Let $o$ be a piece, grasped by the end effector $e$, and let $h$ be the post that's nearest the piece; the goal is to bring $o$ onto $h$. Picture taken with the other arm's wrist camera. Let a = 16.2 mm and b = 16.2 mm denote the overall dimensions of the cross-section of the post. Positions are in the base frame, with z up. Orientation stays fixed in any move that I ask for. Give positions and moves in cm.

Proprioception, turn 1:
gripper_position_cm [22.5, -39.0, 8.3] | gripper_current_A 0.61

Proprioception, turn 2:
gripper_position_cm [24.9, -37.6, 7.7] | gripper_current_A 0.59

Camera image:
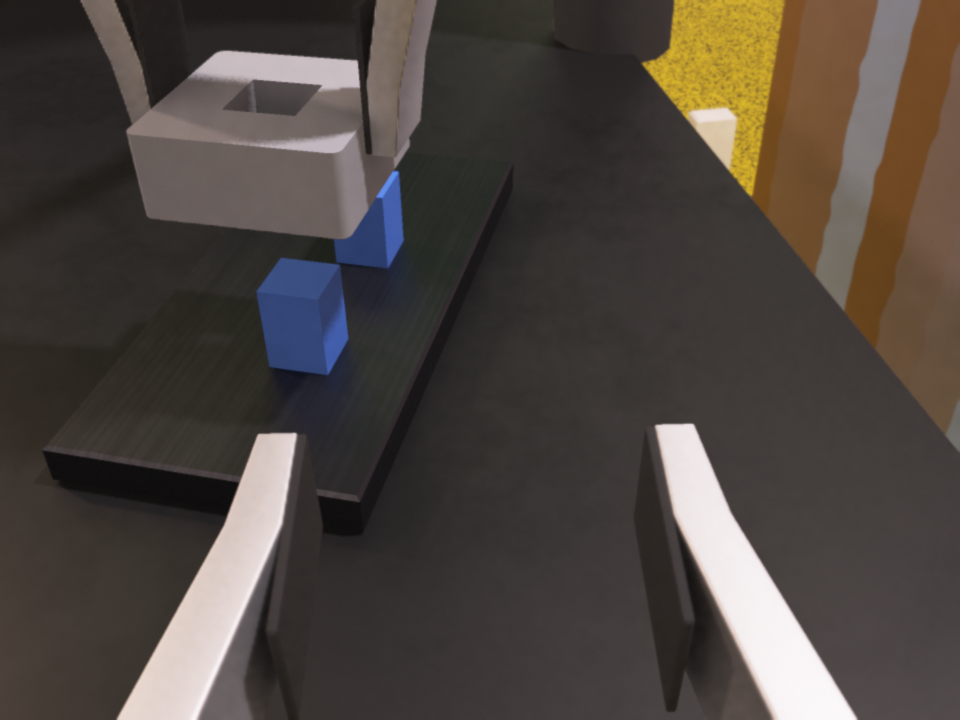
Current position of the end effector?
[24.9, -37.6, 7.7]

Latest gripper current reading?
0.59 A

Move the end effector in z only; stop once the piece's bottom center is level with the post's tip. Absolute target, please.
[24.9, -37.6, 4.9]

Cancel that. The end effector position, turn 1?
[22.5, -39.0, 8.3]

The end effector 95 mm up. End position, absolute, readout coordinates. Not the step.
[24.9, -37.6, 17.2]
